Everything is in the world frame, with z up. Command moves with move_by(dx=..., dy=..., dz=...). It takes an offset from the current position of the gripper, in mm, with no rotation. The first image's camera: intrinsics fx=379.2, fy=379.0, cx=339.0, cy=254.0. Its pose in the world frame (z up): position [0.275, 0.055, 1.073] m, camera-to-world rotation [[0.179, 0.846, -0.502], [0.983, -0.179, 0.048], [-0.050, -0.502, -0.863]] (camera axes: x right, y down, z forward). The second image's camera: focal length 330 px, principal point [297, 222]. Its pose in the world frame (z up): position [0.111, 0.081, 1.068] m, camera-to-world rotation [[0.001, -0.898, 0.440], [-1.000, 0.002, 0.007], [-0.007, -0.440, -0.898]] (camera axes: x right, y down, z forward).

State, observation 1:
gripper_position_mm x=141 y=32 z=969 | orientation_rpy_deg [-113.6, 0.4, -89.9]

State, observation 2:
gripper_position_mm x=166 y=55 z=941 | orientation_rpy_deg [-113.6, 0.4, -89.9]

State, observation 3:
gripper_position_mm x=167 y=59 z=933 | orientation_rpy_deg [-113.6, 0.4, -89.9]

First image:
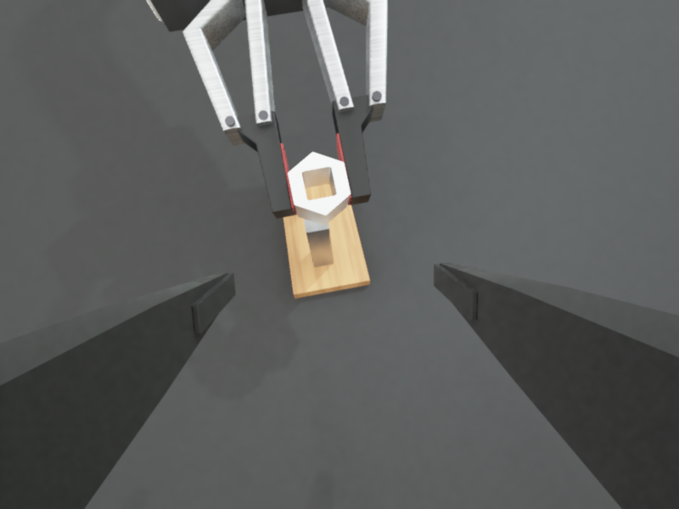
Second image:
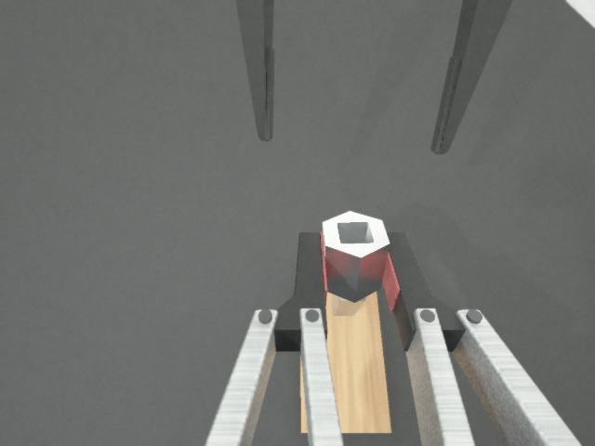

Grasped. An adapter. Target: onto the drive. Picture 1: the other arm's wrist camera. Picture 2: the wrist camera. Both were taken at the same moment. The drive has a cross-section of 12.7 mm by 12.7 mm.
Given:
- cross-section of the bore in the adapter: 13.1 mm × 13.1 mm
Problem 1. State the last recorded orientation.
[-113.6, 0.4, -89.9]
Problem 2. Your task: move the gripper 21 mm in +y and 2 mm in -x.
move_by(dx=-2, dy=21, dz=0)
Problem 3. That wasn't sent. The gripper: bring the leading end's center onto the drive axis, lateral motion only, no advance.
move_by(dx=0, dy=-4, dz=0)
